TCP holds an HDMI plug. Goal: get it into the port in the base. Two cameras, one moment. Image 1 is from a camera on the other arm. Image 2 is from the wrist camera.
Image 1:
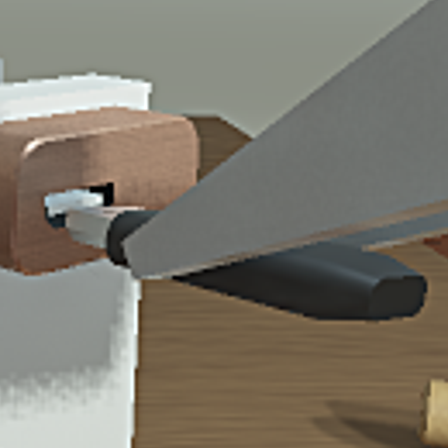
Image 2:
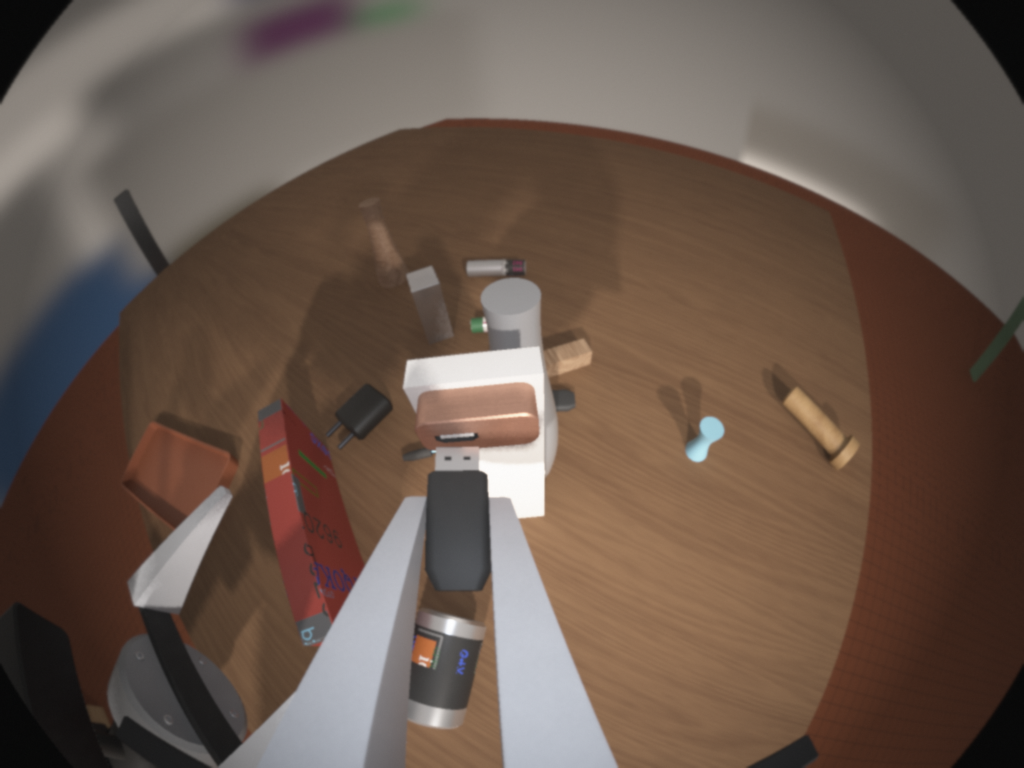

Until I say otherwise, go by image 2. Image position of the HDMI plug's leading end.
[458, 449]
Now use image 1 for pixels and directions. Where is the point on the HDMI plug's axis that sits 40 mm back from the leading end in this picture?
[355, 286]
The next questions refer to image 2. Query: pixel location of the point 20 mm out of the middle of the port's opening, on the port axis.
[456, 494]
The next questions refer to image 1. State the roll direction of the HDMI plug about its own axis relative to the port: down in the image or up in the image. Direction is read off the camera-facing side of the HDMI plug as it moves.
up
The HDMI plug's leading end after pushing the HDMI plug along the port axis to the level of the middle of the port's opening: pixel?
[79, 218]
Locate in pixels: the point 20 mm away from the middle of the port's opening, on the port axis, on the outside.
[195, 234]
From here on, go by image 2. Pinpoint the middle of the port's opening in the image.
[457, 438]
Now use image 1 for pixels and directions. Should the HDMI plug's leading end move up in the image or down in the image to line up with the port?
up
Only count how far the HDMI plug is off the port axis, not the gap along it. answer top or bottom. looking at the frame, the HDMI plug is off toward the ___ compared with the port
bottom
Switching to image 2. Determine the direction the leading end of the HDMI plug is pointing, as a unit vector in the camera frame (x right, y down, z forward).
[-0.06, -0.78, 0.62]
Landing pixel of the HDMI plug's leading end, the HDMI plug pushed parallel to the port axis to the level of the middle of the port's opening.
[458, 440]
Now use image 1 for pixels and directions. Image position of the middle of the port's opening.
[79, 206]
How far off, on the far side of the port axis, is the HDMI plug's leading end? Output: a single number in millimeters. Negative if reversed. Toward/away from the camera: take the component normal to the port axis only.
0.5
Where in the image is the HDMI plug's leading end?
[97, 223]
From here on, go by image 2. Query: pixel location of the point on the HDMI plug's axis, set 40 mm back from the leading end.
[458, 571]
